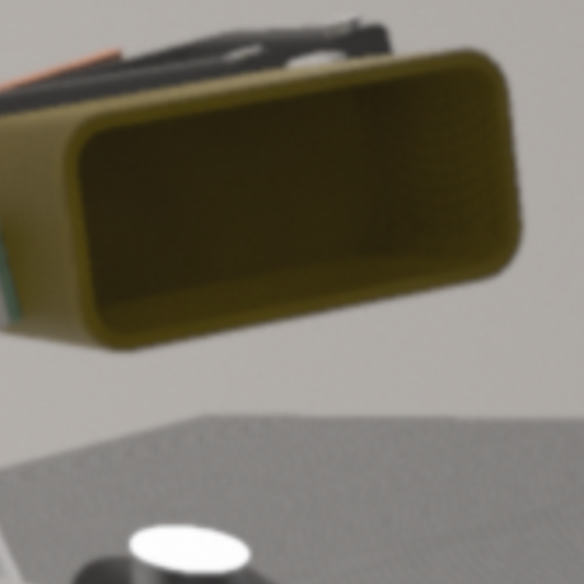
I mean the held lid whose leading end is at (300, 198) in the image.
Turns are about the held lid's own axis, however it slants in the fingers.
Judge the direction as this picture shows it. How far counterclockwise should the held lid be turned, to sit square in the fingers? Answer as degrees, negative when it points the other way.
8

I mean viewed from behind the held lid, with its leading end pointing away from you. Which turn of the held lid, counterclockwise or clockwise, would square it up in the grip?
clockwise

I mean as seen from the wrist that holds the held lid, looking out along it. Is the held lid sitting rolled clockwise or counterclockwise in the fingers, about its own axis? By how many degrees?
counterclockwise, 8 deg
